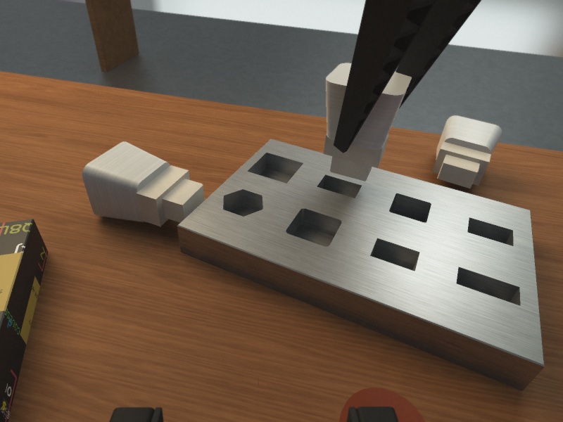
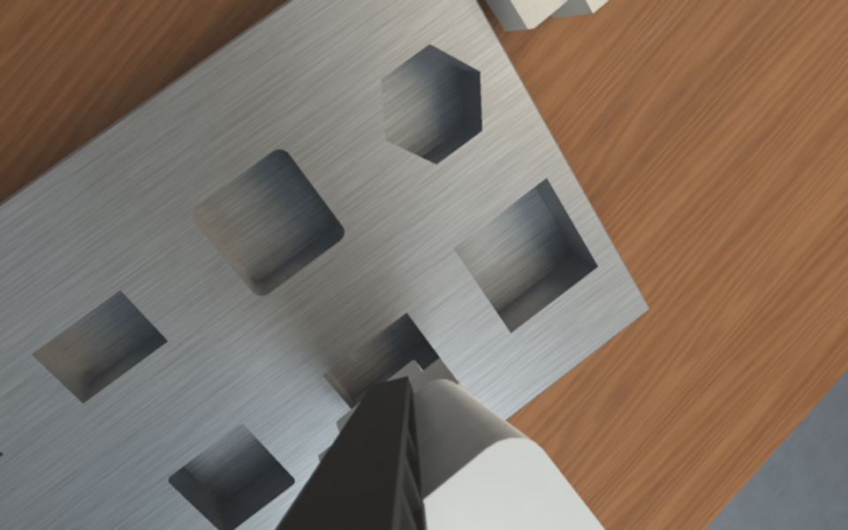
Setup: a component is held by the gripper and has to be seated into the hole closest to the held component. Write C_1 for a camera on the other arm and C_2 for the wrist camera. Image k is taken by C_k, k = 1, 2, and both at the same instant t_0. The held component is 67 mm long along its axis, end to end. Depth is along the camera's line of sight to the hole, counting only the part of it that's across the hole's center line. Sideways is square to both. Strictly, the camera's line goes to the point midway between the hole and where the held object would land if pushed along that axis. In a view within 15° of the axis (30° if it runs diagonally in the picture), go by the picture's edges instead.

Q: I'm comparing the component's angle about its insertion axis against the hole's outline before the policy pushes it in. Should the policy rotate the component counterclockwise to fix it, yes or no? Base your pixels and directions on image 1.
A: No.
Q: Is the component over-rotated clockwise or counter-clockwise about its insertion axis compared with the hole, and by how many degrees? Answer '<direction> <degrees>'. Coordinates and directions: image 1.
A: counter-clockwise 2
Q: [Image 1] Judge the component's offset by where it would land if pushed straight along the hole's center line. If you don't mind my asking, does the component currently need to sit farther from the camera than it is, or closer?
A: closer
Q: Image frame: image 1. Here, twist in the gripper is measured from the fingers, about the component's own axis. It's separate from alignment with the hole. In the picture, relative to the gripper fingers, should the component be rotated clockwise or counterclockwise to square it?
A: It should be rotated clockwise.
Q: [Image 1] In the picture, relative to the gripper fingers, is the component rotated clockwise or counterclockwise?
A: It's rotated counterclockwise.
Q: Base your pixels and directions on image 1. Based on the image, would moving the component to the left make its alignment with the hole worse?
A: No
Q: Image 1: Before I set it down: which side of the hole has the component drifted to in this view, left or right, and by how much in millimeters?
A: Right, 5.6 millimeters
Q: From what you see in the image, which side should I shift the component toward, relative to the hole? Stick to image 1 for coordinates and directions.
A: The left
